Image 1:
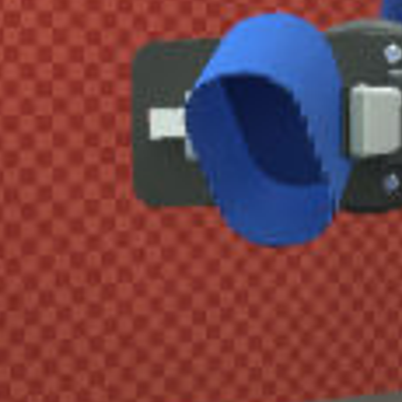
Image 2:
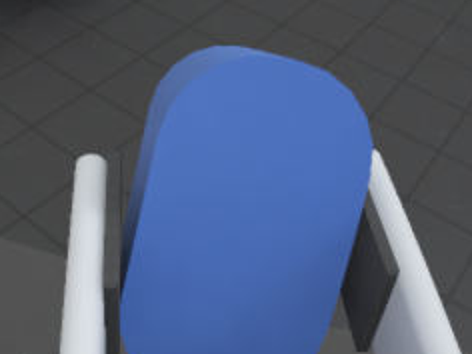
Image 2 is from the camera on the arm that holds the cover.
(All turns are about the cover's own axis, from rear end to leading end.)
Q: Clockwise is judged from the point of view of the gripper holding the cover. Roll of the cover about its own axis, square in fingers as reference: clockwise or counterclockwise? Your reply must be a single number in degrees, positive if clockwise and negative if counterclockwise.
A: +12
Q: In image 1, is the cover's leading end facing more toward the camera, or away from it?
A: Toward
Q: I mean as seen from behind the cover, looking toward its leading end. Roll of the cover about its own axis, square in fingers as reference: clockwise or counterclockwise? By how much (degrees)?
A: Clockwise, 12°
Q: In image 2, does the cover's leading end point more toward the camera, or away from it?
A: Away
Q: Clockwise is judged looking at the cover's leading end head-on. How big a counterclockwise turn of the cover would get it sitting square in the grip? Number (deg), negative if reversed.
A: -12
